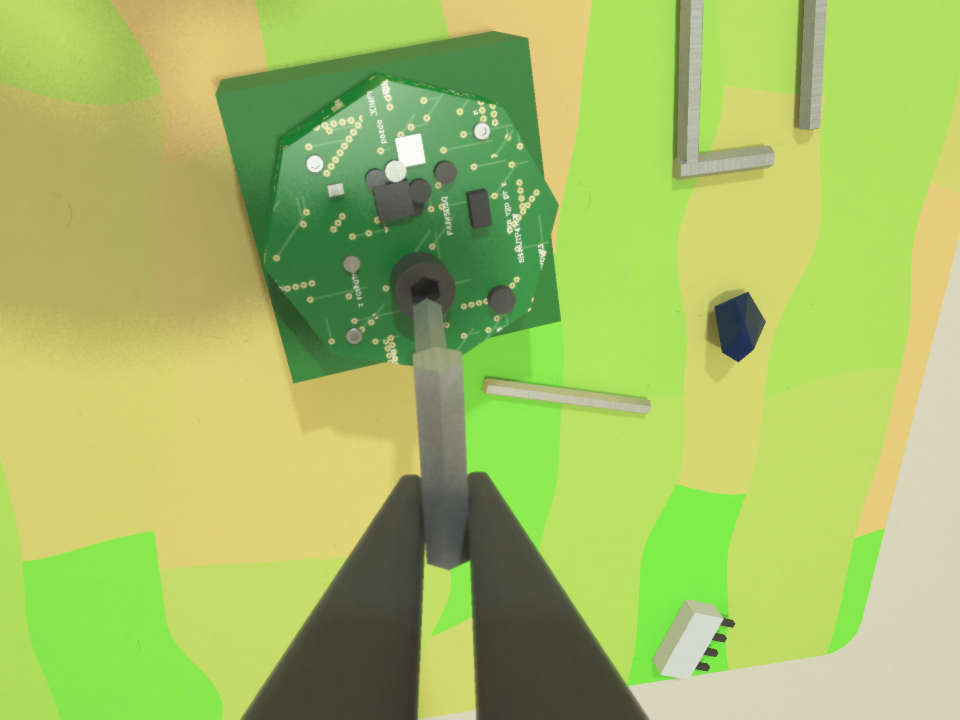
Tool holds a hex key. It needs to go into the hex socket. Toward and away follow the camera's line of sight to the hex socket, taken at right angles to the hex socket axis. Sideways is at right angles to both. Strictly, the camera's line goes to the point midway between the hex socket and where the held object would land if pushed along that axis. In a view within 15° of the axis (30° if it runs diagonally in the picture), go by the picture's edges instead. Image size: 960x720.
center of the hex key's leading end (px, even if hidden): (427, 312)
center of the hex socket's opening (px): (425, 293)
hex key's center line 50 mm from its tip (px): (436, 418)
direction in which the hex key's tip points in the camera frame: [-0.09, -0.44, 0.89]
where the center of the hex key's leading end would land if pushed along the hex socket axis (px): (419, 297)

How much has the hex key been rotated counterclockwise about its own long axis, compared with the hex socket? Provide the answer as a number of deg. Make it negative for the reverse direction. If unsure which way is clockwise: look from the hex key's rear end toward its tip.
-7

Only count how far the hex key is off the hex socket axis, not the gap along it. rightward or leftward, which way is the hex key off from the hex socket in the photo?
leftward

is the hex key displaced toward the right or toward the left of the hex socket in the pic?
toward the left
